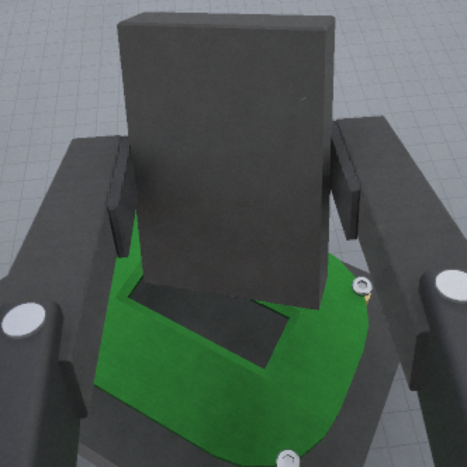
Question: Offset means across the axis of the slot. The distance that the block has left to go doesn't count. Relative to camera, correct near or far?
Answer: Far

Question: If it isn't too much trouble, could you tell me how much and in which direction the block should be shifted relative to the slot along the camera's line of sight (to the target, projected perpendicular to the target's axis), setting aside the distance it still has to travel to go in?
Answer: 8.0 mm away from the camera

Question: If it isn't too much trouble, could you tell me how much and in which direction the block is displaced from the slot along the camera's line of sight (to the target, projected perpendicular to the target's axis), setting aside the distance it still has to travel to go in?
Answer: 8.0 mm toward the camera

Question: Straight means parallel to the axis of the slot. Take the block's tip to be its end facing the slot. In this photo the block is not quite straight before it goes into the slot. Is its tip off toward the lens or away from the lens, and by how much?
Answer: Toward the lens, 28.6°

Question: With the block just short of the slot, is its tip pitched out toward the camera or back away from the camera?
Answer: Out toward the camera

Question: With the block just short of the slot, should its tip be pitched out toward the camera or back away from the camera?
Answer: Back away from the camera

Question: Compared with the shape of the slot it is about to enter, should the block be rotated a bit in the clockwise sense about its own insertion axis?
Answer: Yes

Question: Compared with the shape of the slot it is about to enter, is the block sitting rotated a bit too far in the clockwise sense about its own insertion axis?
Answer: No

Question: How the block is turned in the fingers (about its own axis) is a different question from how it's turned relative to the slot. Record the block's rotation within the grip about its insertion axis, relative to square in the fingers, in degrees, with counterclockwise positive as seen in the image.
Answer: -18.9°

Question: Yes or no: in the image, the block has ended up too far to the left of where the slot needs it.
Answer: No

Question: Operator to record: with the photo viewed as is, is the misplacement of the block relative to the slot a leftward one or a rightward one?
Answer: Rightward
